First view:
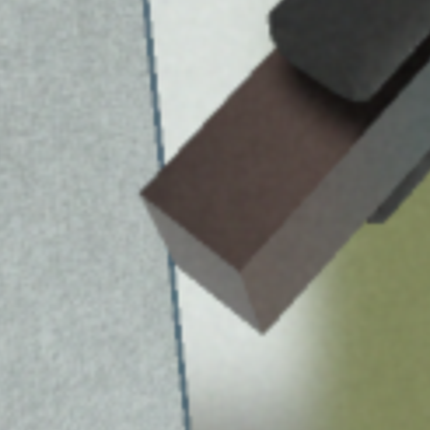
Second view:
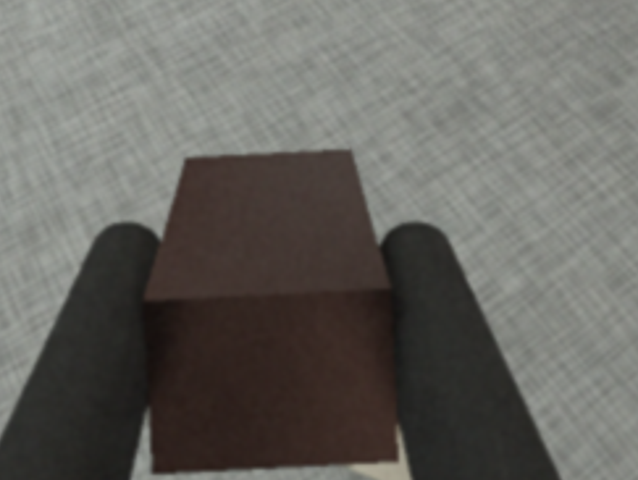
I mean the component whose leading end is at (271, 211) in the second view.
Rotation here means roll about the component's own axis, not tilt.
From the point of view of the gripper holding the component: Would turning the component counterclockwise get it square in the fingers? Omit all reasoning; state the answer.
no
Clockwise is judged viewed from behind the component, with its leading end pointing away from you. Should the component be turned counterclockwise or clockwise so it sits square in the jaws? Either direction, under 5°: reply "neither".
neither
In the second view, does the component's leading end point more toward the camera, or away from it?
away
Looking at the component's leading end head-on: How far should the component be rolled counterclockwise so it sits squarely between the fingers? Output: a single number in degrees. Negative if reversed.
+3
